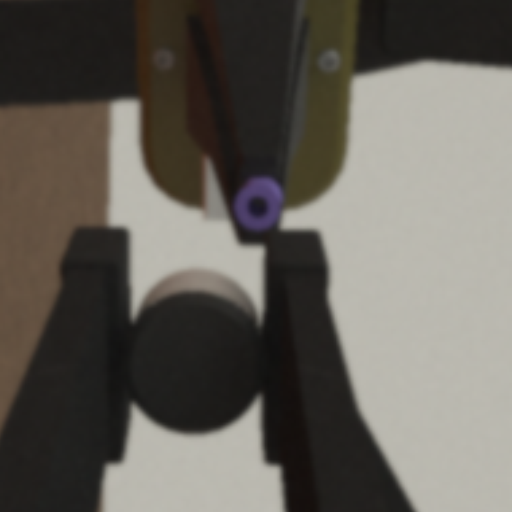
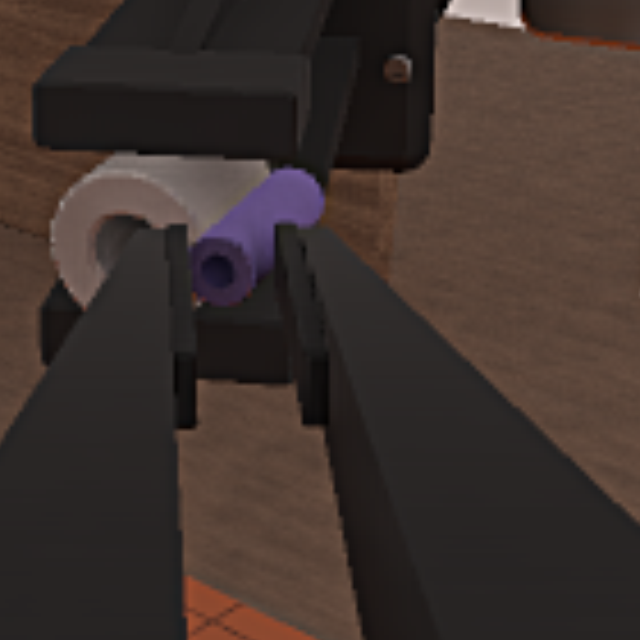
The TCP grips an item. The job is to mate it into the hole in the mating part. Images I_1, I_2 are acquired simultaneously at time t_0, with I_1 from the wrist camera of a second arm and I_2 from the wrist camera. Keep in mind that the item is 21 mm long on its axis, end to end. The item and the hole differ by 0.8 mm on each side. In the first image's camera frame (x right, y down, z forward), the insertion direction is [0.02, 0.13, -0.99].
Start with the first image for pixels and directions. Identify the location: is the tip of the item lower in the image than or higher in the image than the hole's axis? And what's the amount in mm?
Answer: higher, 16 mm
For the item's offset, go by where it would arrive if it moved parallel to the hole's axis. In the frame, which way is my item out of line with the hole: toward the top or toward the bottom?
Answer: top
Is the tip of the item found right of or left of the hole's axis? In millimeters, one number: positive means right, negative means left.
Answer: 8
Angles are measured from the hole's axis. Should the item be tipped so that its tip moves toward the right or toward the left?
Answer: Its tip should move toward the right.
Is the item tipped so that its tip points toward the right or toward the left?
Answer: Its tip points toward the left.
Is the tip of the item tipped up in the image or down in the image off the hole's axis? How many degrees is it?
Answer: 0°
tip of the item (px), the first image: x=257, y=207
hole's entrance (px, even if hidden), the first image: x=197, y=330
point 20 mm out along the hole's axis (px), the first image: x=199, y=307
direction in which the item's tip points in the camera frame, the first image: [-0.03, 0.13, -0.99]
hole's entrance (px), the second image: x=127, y=253
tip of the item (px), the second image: x=291, y=199
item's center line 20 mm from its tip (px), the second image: x=220, y=269
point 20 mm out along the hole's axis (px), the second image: x=39, y=337
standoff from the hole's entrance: 0 mm
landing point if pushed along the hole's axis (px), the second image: x=292, y=198
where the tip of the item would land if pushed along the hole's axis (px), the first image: x=257, y=207
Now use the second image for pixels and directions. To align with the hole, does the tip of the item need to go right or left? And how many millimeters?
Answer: left, 16 mm
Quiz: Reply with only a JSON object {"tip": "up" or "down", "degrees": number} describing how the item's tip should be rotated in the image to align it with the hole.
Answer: {"tip": "up", "degrees": 3}
